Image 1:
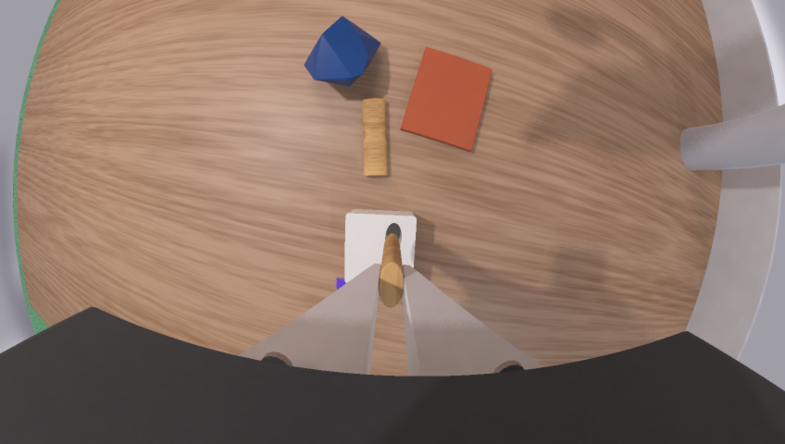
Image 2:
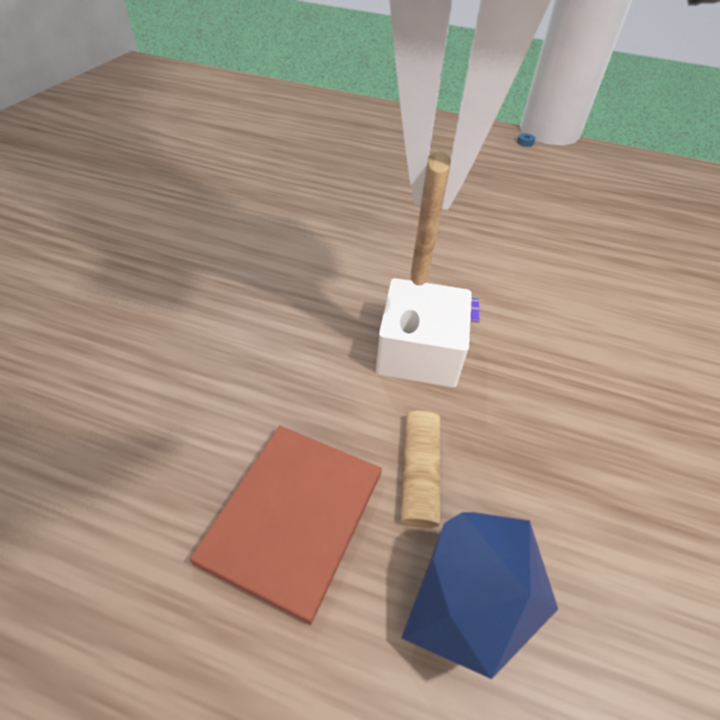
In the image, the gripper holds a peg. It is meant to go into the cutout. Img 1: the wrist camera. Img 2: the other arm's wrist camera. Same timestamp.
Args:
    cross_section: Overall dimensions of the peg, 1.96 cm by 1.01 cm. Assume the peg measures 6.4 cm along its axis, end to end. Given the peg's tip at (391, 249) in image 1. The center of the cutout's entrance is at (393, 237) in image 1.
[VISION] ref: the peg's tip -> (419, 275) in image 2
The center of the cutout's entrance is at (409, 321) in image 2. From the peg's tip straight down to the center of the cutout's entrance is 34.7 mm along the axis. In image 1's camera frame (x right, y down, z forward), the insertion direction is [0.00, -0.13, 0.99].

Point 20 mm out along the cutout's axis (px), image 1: (393, 243)
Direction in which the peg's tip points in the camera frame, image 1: [0.00, -0.13, 0.99]
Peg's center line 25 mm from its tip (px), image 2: (426, 236)
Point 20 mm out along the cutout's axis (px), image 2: (414, 296)
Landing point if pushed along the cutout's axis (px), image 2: (411, 320)
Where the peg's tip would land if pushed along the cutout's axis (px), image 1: (391, 238)
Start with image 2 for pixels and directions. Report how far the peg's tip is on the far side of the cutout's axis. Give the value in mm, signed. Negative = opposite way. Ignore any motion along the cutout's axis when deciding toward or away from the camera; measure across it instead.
0.6
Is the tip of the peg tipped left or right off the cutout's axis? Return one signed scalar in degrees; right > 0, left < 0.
0
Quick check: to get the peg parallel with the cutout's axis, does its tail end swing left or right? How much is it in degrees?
0 degrees
